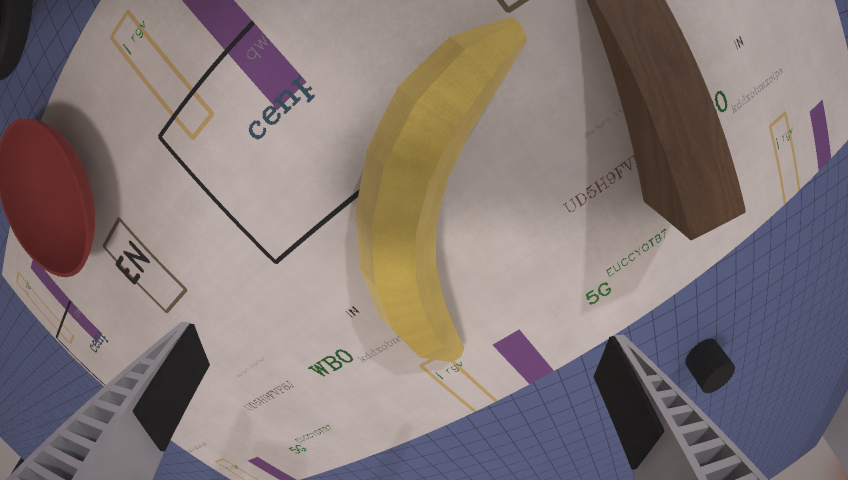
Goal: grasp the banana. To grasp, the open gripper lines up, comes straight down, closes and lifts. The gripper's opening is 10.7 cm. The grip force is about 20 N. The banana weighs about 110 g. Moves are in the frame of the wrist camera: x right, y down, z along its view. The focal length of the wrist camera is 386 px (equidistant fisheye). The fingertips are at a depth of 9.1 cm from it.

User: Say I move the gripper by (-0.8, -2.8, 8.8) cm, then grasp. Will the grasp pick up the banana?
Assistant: Yes.

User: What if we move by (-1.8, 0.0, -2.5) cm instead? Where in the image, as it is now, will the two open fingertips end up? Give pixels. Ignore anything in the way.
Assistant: (94, 359) and (570, 400)

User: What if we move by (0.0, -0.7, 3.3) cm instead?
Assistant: (251, 300) and (560, 309)

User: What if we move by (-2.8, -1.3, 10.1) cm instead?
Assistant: (257, 269) and (461, 276)

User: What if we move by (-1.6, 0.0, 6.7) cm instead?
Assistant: (252, 304) and (497, 313)
